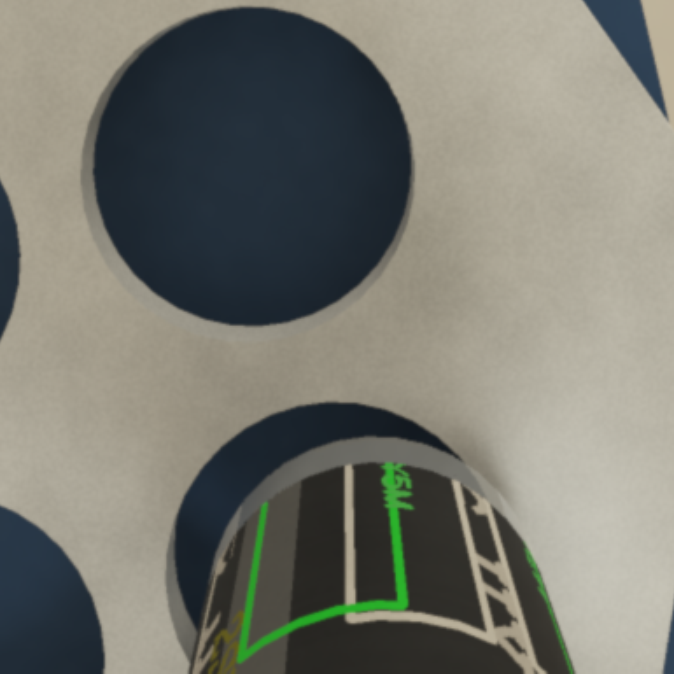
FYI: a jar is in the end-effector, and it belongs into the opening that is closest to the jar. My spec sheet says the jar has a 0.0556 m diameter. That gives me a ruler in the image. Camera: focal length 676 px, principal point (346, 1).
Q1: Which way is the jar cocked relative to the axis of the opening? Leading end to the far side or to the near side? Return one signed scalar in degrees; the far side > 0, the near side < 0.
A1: -1

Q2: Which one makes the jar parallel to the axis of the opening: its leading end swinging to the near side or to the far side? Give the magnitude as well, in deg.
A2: 1 degree to the far side

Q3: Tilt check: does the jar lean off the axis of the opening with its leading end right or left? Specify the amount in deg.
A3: 0 degrees
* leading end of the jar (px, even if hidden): (374, 593)
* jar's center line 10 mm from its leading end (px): (377, 649)
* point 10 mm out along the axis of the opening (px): (334, 624)
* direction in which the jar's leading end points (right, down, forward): [-0.01, 0.00, 1.00]

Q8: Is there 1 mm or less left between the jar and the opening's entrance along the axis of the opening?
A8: no
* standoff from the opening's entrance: 4.2 mm
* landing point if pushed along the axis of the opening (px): (373, 573)
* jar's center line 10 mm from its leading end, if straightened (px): (377, 648)
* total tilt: 1 degree
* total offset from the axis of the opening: 6.7 mm
